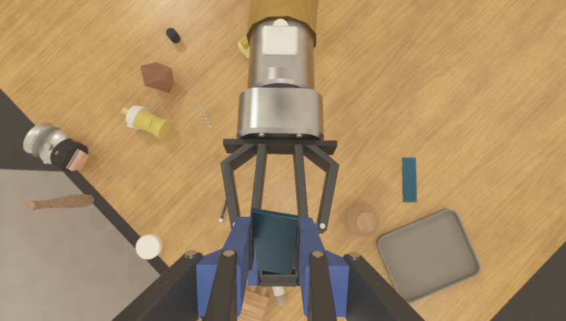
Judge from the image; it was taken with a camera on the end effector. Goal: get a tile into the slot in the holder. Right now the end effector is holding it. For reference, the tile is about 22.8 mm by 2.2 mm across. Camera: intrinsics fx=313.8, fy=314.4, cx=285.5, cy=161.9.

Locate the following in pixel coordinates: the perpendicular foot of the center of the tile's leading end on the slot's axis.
(278, 266)

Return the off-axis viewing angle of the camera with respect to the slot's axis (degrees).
8°

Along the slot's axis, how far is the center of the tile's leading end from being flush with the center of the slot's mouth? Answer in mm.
Unclear from nearly end-on: about 3 to 29 mm. A look from the side would help.

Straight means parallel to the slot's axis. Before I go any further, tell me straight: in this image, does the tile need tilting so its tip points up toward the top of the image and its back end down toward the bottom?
Yes

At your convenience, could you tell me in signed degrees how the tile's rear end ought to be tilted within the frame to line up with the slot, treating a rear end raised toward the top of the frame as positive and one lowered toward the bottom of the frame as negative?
-12°

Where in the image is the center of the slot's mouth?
(278, 271)

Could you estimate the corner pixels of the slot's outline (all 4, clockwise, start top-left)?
(262, 269), (294, 269), (294, 274), (262, 274)

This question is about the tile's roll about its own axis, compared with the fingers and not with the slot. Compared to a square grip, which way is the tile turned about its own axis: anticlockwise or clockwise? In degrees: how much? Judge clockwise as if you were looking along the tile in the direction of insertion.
Clockwise, 10°

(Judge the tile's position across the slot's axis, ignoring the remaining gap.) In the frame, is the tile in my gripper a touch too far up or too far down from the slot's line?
down

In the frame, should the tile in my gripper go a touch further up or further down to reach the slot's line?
up

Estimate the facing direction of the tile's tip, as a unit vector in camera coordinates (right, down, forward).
[-0.03, 0.64, 0.77]

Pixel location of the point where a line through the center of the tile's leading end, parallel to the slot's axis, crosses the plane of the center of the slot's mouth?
(274, 275)

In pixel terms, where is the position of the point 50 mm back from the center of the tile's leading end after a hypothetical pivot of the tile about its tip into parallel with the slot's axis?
(273, 256)

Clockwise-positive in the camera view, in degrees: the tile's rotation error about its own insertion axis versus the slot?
10°

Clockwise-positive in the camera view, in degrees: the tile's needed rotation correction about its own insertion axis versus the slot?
-10°

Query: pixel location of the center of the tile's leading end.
(274, 271)

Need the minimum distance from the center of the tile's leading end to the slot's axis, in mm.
3.8 mm
